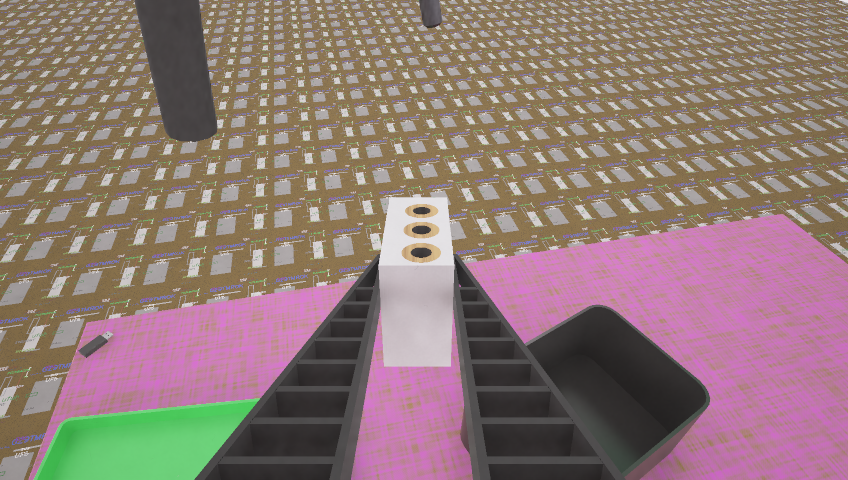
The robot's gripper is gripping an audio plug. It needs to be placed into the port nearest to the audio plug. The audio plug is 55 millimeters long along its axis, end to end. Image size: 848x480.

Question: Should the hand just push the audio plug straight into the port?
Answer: Not yet. Swing the audio plug's back end 10.6° right and 10.3° away from the camera, pivoting on its leading end. Shift the audio plug 3.8 mm left and 1.5 mm towards the camera. Then guide it straight in.
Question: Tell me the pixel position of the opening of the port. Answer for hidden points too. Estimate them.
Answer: (421, 210)
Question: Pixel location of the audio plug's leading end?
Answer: (433, 25)
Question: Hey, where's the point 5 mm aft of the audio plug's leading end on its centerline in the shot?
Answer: (430, 9)
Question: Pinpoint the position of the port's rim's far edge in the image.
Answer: (421, 207)
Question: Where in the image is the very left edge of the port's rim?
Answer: (412, 210)
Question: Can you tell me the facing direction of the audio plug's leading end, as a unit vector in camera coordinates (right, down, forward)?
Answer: [0.19, 0.77, 0.61]
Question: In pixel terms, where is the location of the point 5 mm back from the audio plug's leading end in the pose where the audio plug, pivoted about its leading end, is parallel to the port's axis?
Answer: (433, 8)
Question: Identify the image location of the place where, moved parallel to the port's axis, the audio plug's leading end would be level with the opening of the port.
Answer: (431, 209)
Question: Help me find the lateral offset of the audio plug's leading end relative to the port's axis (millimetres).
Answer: 4.1
